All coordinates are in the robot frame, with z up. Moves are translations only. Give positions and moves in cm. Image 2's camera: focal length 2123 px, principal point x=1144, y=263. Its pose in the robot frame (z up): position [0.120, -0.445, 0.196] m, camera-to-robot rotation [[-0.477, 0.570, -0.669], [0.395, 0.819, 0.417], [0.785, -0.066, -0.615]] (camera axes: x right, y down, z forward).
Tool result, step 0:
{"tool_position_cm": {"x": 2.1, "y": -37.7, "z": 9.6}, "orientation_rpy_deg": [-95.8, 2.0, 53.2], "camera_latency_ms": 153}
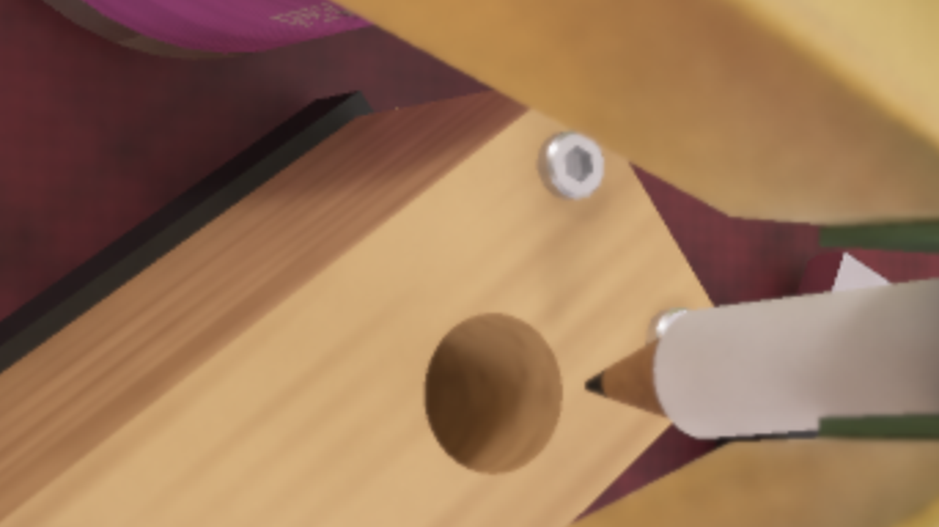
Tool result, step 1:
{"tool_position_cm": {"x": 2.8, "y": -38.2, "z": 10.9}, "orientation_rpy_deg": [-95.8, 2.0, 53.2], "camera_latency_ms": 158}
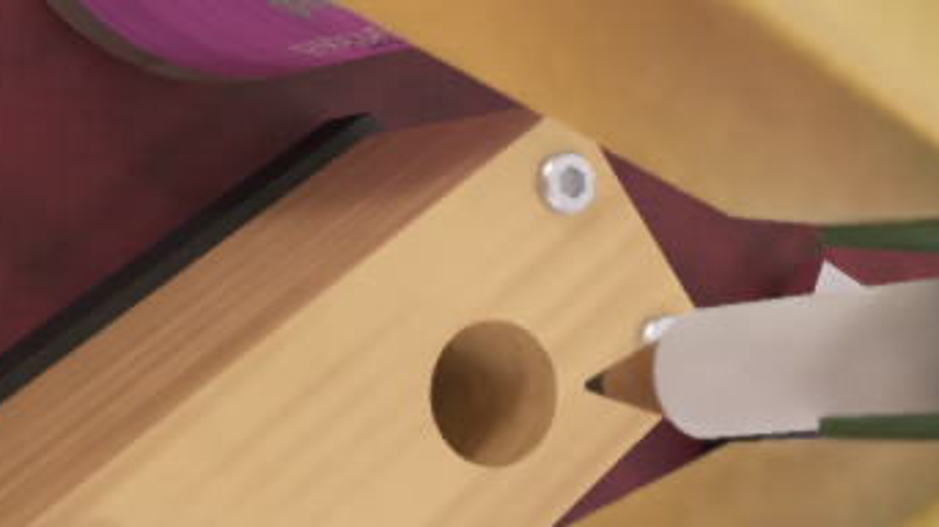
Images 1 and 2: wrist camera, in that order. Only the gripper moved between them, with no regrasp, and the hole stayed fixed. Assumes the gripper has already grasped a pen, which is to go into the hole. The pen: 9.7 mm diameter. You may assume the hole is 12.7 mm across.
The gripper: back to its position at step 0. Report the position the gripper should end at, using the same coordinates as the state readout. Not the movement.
{"x": 2.1, "y": -37.7, "z": 9.6}
